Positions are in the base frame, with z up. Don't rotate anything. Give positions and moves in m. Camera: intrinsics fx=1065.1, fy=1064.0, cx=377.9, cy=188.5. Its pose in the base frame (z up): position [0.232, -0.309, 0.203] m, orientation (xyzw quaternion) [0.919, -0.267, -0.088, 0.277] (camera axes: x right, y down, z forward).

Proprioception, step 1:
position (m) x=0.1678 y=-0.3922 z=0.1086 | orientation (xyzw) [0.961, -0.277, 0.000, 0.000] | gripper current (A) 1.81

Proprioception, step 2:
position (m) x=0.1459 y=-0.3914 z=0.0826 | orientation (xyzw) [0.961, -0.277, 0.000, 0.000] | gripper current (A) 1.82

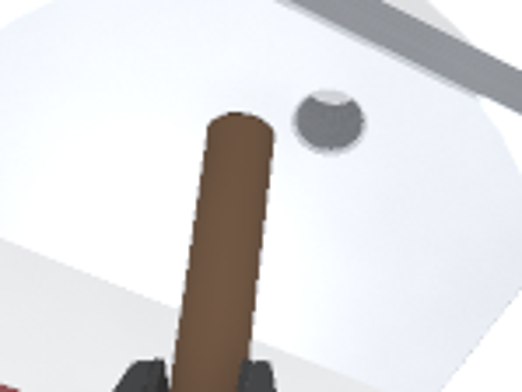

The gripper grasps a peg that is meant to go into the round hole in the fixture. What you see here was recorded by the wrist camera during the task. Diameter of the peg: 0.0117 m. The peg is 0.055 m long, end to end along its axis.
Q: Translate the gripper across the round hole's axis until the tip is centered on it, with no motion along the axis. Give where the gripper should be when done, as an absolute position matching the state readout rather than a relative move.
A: x=0.1581 y=-0.4002 z=0.0826
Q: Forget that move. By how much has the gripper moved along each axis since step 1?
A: x=-0.0219 y=0.0008 z=-0.0260
